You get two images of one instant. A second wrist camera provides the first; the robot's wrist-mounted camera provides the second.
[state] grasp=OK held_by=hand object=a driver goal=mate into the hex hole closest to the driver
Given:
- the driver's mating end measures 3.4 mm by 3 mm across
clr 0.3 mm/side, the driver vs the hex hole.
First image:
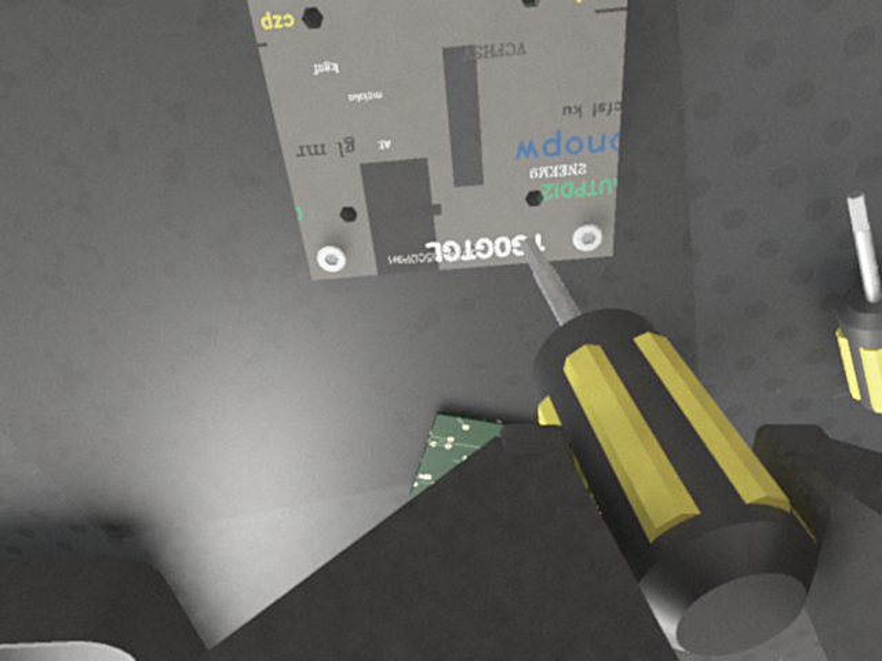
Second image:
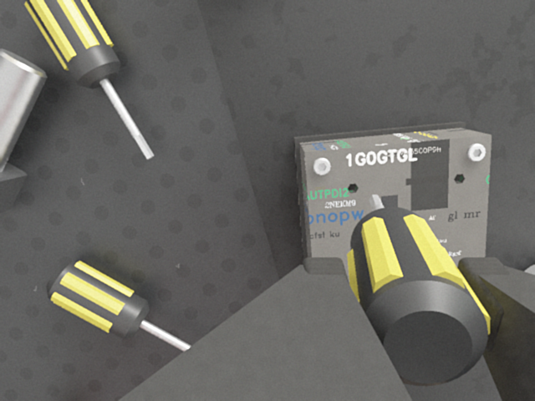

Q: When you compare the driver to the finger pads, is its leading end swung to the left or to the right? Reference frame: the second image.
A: right

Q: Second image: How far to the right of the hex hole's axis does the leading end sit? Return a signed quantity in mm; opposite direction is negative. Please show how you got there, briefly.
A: Leading end at (374, 199), hex hole at (352, 188)
Gap along the axis ≈ 18.1 mm
Pushed straight in, it lands at (361, 185)
Its miss has a component of 8.7 px to the right
Scale that way ≈ 2.81 px/mm
Offset = 8.7 / 2.81 = 3.1 mm
=> 3.1

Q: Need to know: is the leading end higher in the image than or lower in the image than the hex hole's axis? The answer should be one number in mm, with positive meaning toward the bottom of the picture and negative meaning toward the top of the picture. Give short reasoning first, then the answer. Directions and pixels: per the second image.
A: Leading end at (374, 199), hex hole at (352, 188)
Gap along the axis ≈ 18.1 mm
Pushed straight in, it lands at (361, 185)
Its miss has a component of 2.9 px toward the top of the picture
Scale that way ≈ 2.73 px/mm
Offset = 2.9 / 2.73 = 1.1 mm
=> -1.1

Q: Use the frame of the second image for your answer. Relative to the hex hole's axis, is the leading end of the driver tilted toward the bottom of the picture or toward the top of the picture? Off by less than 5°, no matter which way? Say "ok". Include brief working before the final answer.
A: Leading end at (374, 199)
50 mm back along its center line: (399, 270)
If it were straight, that would be at (438, 267)
The difference has a component of 4.0 px toward the bottom of the picture
At about 4.68 px/mm, that's 4.0 / 4.68 = 0.9 mm
Its rear end leans asin(0.9 / 50) = 1° that way, so its leading end points toward the top of the picture
=> ok

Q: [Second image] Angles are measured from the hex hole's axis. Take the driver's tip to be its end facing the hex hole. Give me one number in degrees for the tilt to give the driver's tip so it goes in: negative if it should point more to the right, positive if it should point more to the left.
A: +8°

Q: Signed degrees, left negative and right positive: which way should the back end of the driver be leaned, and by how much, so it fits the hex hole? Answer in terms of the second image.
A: +8°
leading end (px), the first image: (528, 244)
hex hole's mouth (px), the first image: (534, 198)
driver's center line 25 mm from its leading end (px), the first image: (570, 319)
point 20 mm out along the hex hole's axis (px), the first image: (547, 244)
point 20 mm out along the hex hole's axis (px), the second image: (365, 204)
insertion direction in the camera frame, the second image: [0.00, -0.27, 0.96]
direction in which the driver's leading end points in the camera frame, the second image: [0.15, -0.28, 0.95]
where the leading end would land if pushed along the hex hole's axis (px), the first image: (518, 203)

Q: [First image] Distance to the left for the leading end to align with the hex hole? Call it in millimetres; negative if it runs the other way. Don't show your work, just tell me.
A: -3.3

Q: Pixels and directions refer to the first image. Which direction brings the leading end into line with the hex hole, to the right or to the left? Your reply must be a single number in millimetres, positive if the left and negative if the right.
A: -3.3
